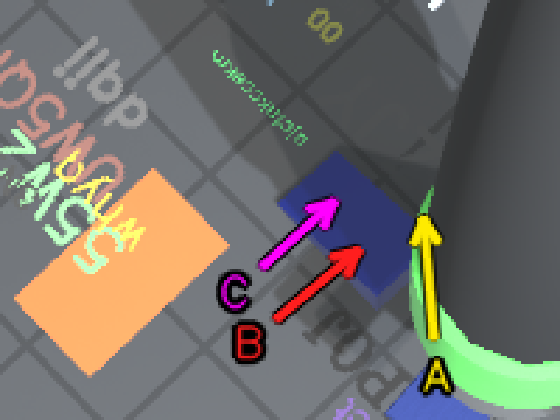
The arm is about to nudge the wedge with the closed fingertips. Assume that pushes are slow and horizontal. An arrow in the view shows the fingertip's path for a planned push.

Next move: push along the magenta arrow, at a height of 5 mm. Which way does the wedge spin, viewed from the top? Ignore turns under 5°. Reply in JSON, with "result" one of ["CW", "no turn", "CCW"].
{"result": "CW"}
